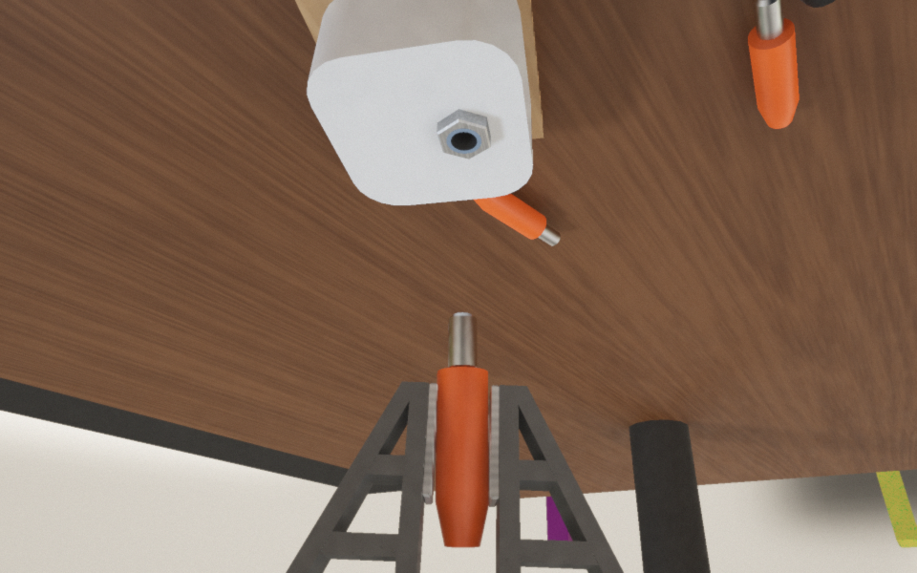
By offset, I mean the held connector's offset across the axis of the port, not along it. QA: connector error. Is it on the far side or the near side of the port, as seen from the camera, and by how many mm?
Far side, 2.1 mm
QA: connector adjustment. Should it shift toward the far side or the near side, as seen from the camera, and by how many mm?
Near side, 2.1 mm
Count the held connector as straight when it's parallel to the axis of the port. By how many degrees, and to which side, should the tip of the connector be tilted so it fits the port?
2.0° to the right
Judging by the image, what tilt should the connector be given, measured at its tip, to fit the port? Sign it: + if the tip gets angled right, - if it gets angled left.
2.0°
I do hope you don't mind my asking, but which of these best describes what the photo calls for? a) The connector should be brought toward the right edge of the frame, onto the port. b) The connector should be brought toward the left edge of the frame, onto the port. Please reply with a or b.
b
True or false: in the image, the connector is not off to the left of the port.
True
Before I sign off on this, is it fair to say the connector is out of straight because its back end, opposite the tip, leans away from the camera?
Yes
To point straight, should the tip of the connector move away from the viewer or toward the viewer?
away
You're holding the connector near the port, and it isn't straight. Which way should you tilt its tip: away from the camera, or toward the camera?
away
